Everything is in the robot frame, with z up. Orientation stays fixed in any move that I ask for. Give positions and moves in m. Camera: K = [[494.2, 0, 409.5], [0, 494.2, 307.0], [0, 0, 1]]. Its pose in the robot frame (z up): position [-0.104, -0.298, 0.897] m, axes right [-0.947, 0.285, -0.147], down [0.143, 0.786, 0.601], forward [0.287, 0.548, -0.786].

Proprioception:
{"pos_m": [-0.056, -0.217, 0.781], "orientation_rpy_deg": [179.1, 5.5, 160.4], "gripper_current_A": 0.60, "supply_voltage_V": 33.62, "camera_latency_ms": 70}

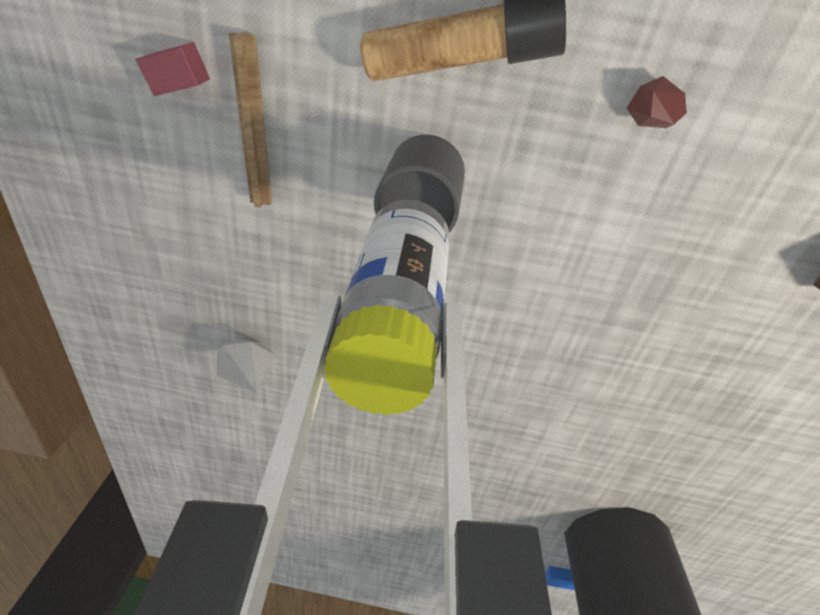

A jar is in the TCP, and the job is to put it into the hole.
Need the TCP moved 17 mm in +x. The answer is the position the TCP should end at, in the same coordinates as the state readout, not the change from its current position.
[-0.039, -0.217, 0.781]
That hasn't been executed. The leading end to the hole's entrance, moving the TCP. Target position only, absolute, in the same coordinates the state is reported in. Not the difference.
[-0.056, -0.219, 0.762]
